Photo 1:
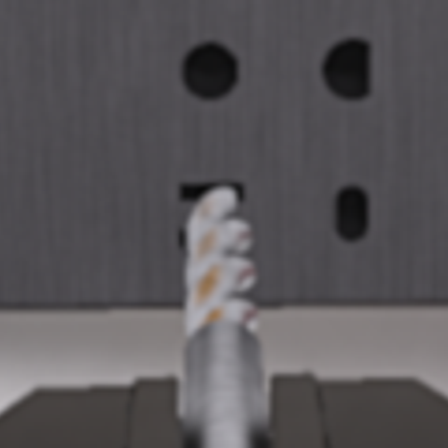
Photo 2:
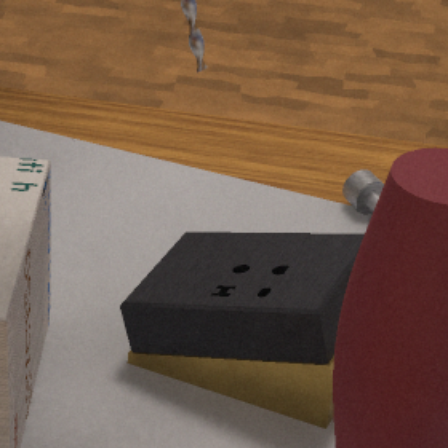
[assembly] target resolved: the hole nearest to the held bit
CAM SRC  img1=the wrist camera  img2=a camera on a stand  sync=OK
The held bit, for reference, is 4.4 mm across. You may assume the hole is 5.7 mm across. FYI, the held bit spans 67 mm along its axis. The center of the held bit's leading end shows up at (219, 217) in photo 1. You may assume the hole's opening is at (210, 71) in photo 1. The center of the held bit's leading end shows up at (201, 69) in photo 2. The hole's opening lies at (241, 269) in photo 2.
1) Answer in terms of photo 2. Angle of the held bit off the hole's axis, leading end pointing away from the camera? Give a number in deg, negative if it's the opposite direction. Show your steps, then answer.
If it were straight, the held bit would be seen about 72° from end-on
It's seen about 72° from end-on
Its back end leans 72 - 72 = 0°
Answer: 0
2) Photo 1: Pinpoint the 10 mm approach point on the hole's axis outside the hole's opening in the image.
(210, 88)
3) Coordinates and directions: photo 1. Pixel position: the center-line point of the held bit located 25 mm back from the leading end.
(222, 303)
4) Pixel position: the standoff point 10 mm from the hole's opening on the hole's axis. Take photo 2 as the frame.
(235, 240)
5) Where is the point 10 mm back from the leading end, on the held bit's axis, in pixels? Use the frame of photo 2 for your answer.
(195, 36)
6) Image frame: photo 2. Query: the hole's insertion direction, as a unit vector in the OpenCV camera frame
[0.23, 0.84, 0.49]
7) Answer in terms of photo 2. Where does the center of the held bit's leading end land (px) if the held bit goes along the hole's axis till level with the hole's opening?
(242, 269)
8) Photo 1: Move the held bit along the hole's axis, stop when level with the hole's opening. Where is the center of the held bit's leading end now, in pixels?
(216, 71)
